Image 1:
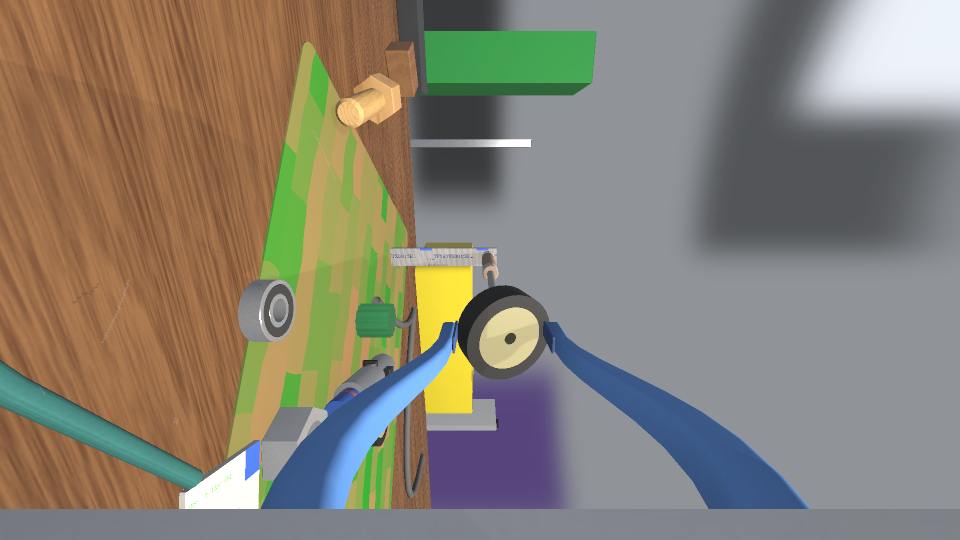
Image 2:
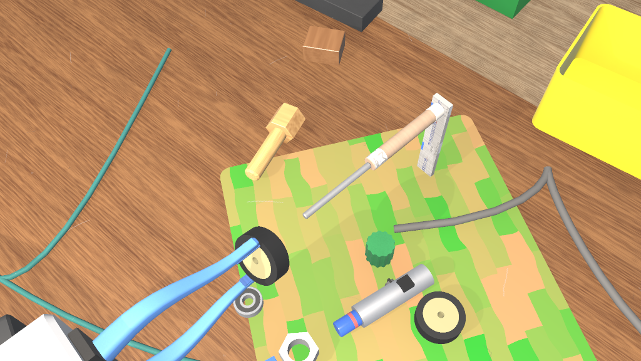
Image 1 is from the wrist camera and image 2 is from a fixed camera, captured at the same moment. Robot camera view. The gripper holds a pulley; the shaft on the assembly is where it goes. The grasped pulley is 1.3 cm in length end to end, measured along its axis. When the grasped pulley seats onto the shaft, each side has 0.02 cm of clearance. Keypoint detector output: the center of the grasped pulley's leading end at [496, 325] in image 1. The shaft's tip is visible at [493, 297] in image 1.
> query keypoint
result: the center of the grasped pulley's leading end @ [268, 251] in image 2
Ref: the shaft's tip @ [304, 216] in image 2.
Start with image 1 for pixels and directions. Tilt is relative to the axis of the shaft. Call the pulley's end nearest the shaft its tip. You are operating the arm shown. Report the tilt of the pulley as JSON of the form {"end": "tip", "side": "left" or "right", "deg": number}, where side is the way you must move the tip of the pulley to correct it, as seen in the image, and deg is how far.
{"end": "tip", "side": "right", "deg": 21.3}

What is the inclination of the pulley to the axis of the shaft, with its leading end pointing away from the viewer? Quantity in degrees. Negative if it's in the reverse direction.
-10.3

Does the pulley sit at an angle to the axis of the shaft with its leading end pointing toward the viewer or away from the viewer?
toward

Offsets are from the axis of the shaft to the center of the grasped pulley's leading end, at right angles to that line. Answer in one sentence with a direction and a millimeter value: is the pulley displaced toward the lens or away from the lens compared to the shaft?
It is displaced 3.3 mm away from the lens.
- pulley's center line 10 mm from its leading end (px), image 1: [507, 335]
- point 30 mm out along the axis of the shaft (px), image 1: [496, 314]
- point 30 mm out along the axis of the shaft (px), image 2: [270, 243]
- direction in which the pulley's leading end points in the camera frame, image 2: [0.61, -0.39, 0.69]
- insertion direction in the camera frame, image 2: [0.74, -0.57, 0.35]
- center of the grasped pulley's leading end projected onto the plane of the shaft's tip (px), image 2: [307, 219]
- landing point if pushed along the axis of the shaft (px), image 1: [493, 303]

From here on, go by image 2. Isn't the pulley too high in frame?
No

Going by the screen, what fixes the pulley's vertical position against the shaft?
Bring it higher
